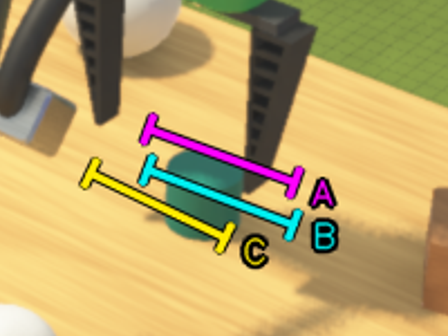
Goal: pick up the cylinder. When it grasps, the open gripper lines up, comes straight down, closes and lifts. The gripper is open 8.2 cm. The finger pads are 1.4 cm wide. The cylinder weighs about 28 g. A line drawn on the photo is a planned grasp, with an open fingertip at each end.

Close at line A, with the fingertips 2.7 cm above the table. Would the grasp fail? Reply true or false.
true
